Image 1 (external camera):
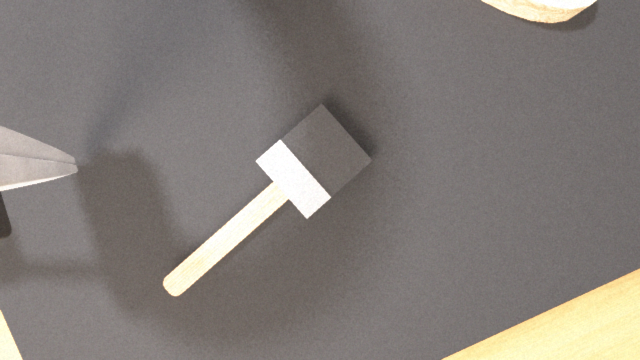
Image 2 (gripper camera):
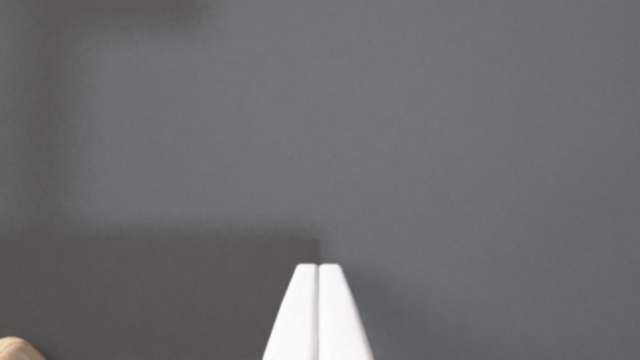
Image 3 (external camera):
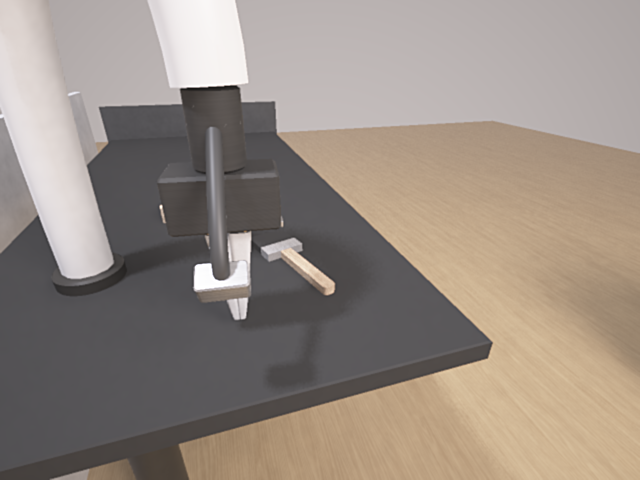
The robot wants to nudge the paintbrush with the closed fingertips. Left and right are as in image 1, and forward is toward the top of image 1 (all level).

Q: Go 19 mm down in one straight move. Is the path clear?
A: No.
